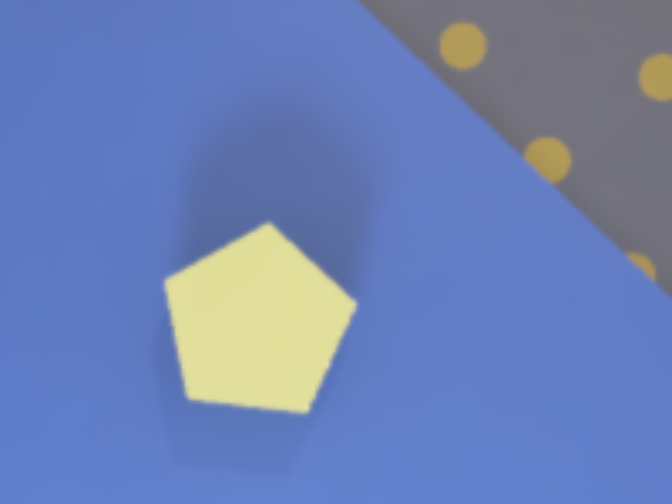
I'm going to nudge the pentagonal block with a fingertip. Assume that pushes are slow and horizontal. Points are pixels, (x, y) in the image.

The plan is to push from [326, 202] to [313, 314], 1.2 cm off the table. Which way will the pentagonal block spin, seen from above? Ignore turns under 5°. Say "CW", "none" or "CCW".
CW

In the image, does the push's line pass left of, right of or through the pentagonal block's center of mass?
Right of it
